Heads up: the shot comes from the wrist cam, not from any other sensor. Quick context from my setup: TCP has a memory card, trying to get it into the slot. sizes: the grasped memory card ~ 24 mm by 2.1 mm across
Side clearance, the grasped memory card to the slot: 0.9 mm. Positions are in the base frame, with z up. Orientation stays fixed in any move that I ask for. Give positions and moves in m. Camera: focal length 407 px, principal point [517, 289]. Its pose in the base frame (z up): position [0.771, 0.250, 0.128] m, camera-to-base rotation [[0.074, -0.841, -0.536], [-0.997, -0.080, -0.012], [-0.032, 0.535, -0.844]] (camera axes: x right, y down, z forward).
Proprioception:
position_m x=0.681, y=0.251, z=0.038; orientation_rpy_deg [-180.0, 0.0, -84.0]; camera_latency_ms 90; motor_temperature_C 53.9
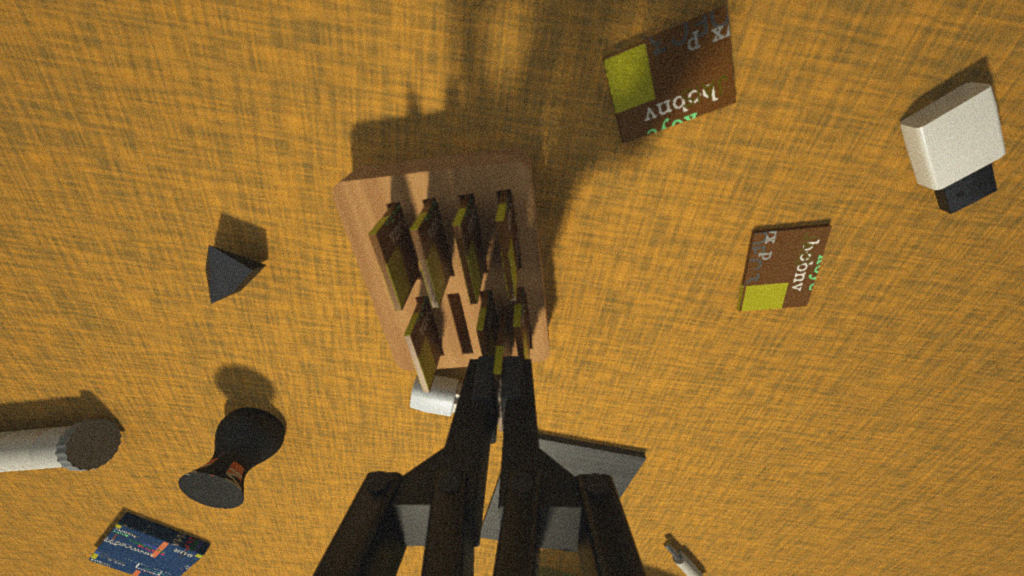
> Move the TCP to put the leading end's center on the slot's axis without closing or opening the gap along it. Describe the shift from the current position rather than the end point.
x=0.002, y=0.016, z=0.000

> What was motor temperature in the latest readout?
53.9 C
